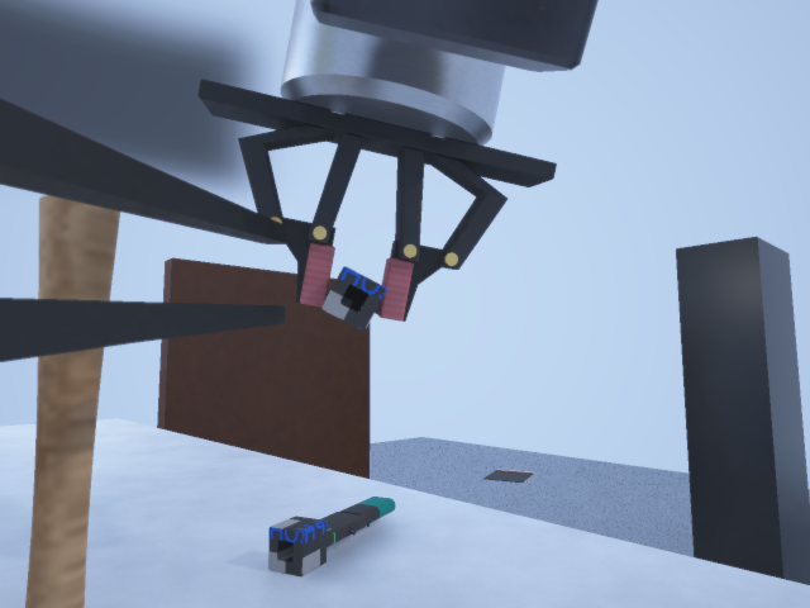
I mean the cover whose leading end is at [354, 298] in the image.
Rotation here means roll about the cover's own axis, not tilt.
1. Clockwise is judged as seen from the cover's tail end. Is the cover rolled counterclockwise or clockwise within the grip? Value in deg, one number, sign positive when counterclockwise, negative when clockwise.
18
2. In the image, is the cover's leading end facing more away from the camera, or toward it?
toward
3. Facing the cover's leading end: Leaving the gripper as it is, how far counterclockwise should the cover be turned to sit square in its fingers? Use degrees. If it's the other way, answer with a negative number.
18
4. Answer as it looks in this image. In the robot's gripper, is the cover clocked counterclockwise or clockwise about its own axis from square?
clockwise
